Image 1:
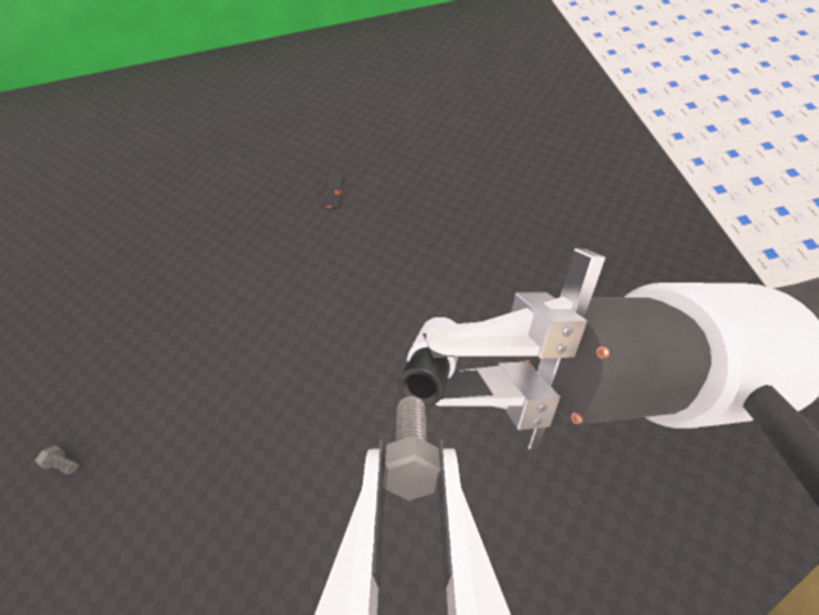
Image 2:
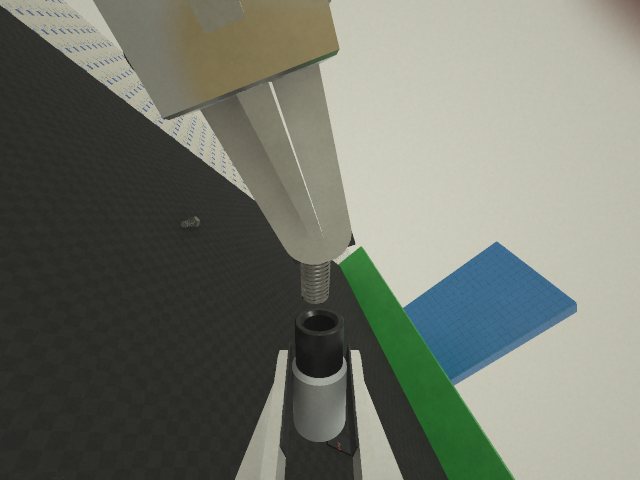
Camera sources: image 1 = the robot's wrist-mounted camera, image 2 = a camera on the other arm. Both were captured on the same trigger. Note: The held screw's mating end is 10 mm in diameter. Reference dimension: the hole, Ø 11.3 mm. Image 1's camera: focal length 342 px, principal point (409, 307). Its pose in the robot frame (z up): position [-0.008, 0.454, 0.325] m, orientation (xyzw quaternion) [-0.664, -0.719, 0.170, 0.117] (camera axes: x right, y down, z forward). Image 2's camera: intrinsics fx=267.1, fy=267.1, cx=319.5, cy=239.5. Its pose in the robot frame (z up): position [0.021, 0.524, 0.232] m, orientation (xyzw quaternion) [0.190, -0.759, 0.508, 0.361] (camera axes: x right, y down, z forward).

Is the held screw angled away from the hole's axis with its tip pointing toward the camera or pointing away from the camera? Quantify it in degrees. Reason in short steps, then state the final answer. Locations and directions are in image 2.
Tip at (315, 295)
10 mm back along its center line: (315, 272)
If it were straight, that would be at (314, 268)
The difference has a component of 2.9 px toward the camera
At about 1.07 px/mm, that's 2.9 / 1.07 = 2.7 mm
Its tail end leans asin(2.7 / 10) = 16° that way, so its tip points away from the camera
So: 16° away
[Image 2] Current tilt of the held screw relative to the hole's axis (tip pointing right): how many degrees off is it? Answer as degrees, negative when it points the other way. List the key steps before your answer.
Tip at (315, 295)
10 mm back along its center line: (315, 272)
If it were straight, that would be at (314, 268)
The difference has a component of 0.6 px right
At about 2.94 px/mm, that's 0.6 / 2.94 = 0.2 mm
Its tail end leans asin(0.2 / 10) = 1° that way, so its tip points left
So: -1
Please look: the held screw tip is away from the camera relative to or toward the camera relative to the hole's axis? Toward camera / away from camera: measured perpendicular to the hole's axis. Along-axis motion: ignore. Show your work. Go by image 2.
Image 2: tip at (315, 295), hole at (319, 320)
Image 1: tip at (411, 406), hole at (420, 388)
Let g be the gap along the axis, d the offset away from image 2's camera, and s the offset to the right in image 2
s ≈ -1.5 mm
In image 2 it looks 8.5 mm out along the axis: 0.85 g + 0.52 d = 8.5
In image 1 it looks -0.6 mm across the axis (right is positive): -0.98 d - 0.21 s = -0.6
Solving: g = 9.4 mm, d = 0.9 mm
So: away
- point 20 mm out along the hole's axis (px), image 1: (405, 424)
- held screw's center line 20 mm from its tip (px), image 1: (411, 450)
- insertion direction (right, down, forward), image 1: [0.27, -0.38, 0.88]
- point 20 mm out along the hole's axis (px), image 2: (319, 267)
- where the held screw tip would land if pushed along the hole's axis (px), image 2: (315, 318)
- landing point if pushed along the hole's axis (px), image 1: (417, 391)
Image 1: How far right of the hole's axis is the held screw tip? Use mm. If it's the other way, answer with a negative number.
-0.6
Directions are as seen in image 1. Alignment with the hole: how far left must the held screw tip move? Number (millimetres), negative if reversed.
-0.6
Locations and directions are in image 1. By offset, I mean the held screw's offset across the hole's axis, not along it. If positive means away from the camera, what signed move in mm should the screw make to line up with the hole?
-1.7 mm
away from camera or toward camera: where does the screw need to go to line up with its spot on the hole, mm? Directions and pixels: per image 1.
toward camera, 1.7 mm
